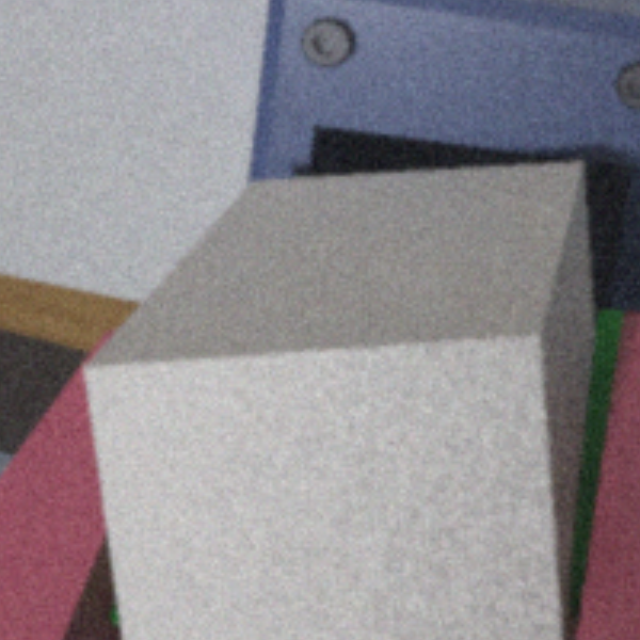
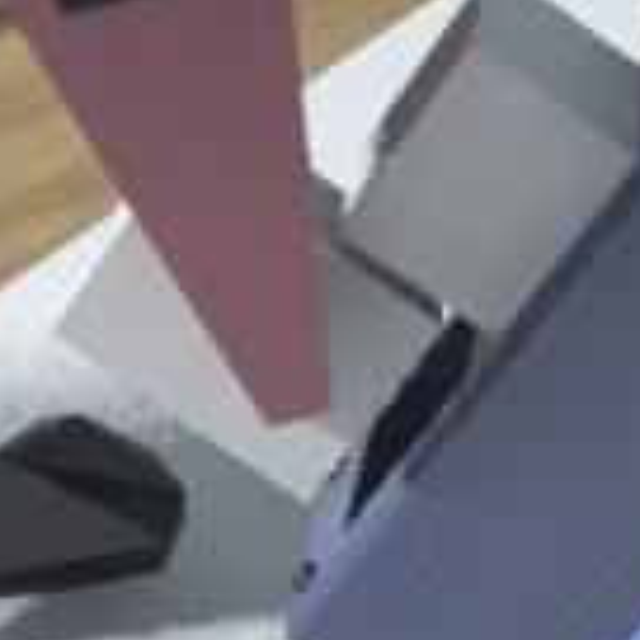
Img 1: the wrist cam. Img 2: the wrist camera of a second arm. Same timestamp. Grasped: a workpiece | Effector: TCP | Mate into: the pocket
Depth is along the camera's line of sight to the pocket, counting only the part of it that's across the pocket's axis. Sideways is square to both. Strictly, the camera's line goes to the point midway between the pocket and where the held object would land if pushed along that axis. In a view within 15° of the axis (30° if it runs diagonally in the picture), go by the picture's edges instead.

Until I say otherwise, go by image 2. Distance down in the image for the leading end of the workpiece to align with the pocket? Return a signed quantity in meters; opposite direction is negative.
-0.0001

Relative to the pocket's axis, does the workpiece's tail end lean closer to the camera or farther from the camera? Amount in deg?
closer, 1.2°

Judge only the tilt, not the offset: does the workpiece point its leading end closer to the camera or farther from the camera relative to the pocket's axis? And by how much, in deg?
farther, 1.2°

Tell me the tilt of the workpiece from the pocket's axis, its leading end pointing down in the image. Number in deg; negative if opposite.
1.9

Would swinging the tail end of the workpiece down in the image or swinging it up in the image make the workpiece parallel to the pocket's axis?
down

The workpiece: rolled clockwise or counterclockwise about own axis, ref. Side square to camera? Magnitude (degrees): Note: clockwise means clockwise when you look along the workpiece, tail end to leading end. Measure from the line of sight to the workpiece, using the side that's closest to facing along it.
clockwise, 16.0°

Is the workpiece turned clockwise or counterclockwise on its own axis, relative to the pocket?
counterclockwise

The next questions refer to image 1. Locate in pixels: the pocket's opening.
(455, 293)

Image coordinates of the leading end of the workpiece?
(434, 320)

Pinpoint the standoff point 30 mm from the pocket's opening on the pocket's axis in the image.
(388, 453)

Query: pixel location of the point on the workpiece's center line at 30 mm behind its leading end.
(352, 514)

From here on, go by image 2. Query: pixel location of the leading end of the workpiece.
(375, 378)

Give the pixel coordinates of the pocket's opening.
(416, 403)

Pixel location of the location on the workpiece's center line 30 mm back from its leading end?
(157, 228)

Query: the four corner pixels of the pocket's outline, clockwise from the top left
(489, 271), (467, 376), (340, 538), (370, 426)

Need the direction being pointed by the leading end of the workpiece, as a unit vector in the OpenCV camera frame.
[0.79, 0.53, 0.31]

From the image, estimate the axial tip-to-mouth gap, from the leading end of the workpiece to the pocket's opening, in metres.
0.0057 m

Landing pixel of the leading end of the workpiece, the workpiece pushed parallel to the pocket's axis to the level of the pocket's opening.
(416, 405)

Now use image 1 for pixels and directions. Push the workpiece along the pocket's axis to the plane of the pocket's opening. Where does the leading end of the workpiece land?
(444, 295)
